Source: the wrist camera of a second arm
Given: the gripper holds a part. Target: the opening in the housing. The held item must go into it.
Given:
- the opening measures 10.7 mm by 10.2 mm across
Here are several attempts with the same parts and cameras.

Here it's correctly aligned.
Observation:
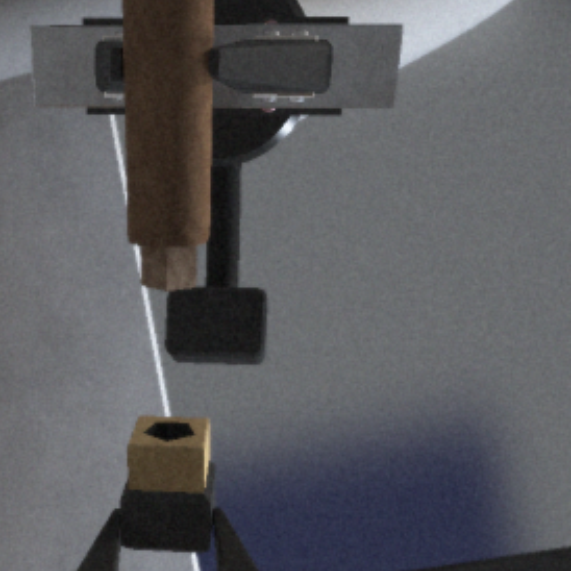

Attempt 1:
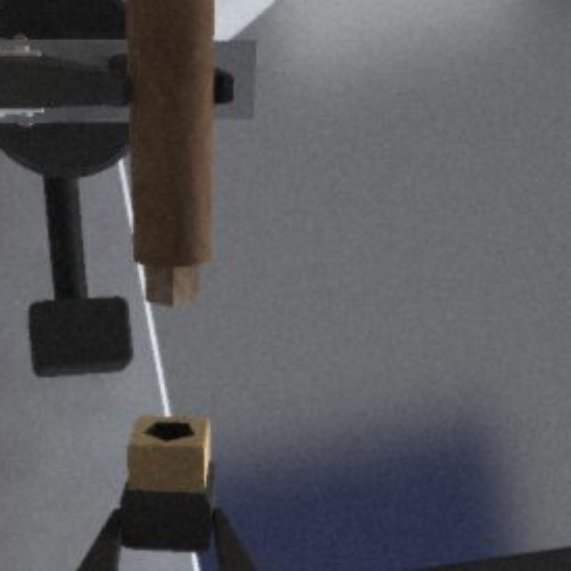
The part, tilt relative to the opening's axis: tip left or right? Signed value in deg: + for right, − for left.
0
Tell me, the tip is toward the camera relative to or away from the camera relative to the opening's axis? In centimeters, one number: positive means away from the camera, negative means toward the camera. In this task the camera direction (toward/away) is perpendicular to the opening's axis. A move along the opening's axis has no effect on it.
0.3
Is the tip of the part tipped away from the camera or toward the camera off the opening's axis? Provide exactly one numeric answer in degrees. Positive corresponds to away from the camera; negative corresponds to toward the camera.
3
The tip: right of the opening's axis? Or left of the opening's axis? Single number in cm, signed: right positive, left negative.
0.0
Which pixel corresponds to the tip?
(171, 298)
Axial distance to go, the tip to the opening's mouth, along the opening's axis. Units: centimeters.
2.6 cm
